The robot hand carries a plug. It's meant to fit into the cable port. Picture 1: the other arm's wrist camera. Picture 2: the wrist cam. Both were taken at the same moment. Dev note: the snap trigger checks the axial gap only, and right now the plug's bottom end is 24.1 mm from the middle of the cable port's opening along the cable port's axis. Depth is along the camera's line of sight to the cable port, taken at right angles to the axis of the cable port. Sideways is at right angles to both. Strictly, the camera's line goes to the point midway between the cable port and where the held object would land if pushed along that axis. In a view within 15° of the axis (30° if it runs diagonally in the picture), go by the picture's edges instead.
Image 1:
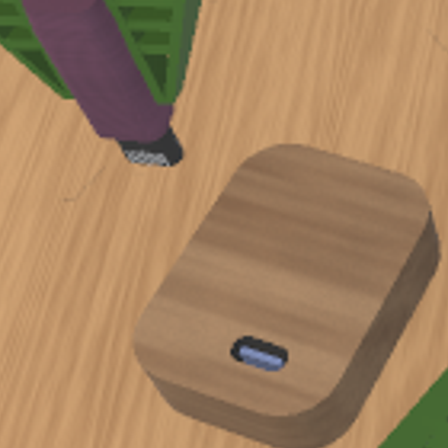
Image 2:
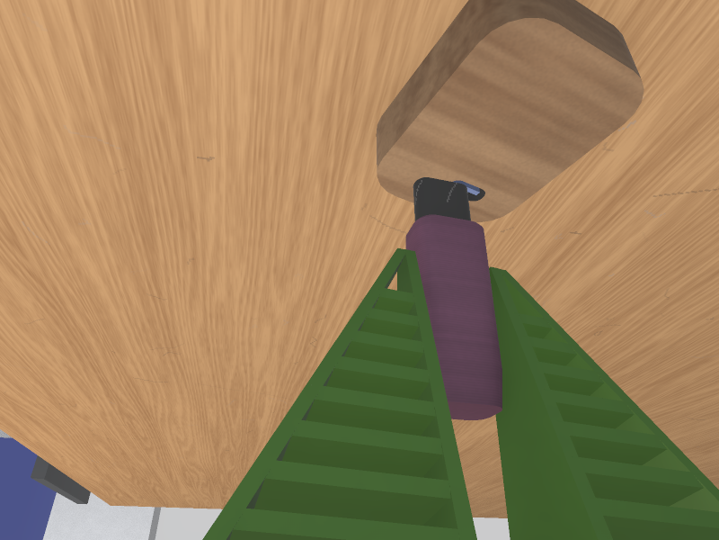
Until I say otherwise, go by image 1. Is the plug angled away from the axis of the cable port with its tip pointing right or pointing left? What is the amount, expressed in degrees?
right, 1 degree
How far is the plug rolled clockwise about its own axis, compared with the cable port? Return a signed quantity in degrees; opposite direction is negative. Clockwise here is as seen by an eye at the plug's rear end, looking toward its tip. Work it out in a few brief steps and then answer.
Across its tip, its midline runs from [127, 153] to [183, 157]
Matched to the cable port, that would run from [130, 147] to [181, 163]
So it's rolled about 14° counterclockwise
Final answer: -14
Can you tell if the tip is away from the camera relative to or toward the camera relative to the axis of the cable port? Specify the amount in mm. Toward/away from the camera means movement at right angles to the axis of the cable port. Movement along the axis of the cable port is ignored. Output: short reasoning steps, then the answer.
Image 1: tip at [155, 155], cable port at [259, 353]
Image 2: tip at [440, 187], cable port at [465, 191]
Let g be the gap along the axis, d the offset away from image 1's camera, and s the offset to the right in image 1
s ≈ 0.4 mm
In image 1 it looks 39.8 mm out along the axis: 0.56 g + 0.83 d = 39.8
In image 2 it looks -1.5 mm out along the axis: 0.77 g - 0.63 d - 0.1 s = -1.5
Solving: g = 24.1 mm, d = 31.7 mm
Final answer: away, 31.7 mm
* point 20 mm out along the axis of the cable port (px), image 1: [228, 295]
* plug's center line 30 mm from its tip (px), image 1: [93, 44]
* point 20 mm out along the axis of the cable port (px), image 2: [474, 254]
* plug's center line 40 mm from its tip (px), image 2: [457, 394]
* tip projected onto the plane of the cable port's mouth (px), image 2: [431, 101]
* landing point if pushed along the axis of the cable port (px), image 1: [196, 232]
